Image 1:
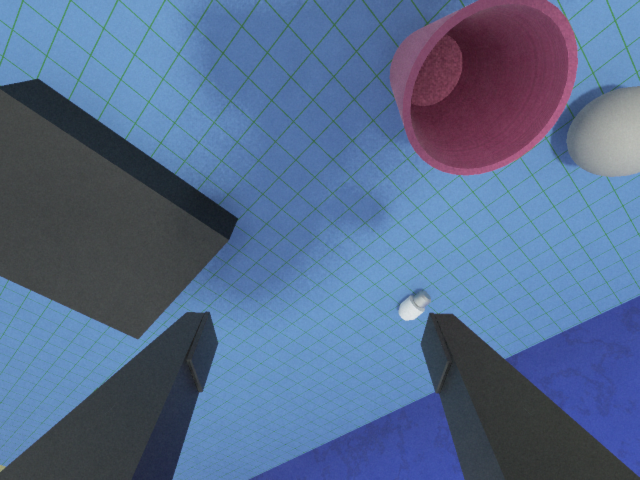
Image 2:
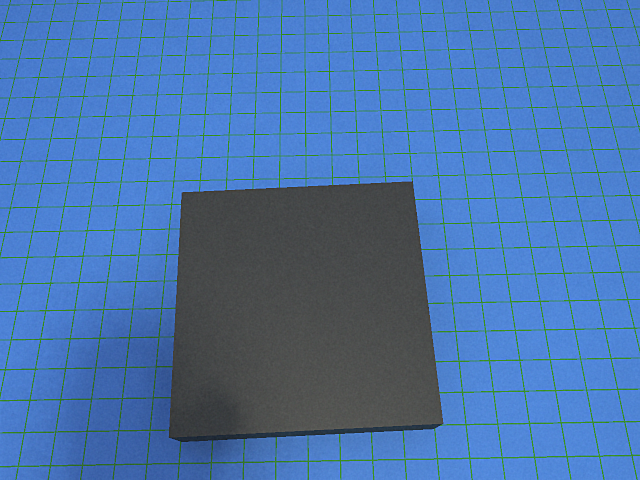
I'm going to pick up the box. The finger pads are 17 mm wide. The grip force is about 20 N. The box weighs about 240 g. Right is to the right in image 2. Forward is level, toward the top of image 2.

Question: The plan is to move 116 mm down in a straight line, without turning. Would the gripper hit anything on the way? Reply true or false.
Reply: false
